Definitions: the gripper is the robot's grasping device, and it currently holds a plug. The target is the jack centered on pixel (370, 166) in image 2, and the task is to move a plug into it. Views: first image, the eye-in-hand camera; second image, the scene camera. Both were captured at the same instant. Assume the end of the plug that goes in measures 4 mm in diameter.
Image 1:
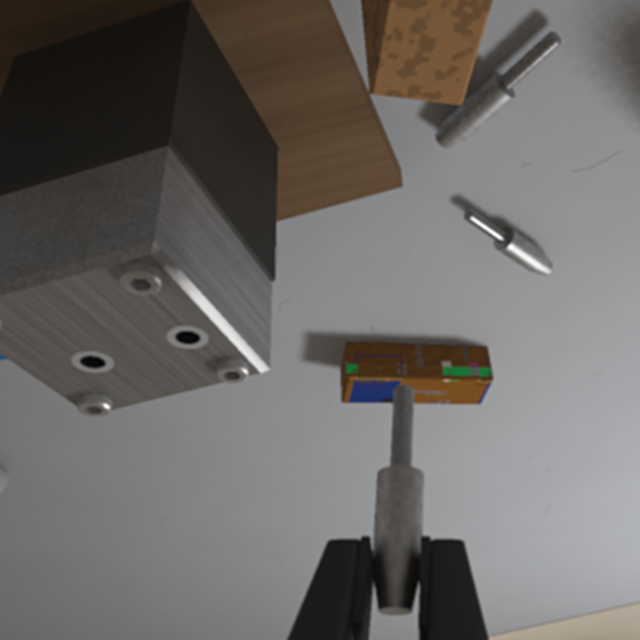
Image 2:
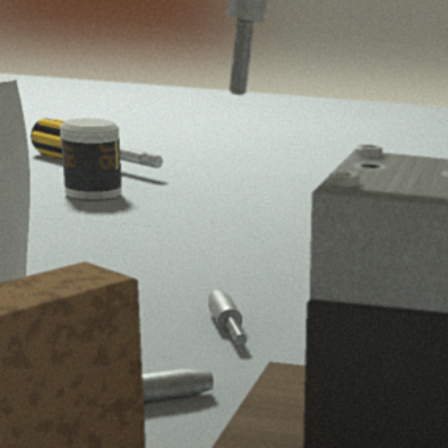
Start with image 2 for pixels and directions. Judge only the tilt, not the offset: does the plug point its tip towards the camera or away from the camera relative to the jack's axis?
away
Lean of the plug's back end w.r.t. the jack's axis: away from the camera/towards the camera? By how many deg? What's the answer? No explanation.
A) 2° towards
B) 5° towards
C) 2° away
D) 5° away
A
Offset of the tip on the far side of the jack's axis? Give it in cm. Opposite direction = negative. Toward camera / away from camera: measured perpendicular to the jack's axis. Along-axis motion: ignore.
2.64
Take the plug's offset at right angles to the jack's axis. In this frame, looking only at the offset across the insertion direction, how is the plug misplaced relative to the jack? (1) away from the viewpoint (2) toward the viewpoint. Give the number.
1
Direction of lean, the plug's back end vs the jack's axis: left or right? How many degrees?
right, 7°
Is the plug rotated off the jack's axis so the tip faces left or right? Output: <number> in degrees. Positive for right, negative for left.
-7
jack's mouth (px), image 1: [187, 337]
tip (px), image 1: [404, 387]
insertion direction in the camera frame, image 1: [-0.12, -0.81, 0.57]
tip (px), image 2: [237, 94]
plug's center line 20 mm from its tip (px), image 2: [246, 9]
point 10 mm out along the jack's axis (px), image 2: [372, 122]
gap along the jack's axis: 1.03 cm
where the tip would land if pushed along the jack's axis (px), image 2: [237, 136]
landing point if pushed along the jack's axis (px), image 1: [399, 343]
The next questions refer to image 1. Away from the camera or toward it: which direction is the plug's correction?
Toward the camera.
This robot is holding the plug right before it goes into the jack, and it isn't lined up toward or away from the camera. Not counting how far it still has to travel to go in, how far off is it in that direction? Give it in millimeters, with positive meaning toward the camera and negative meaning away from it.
-2.6 mm
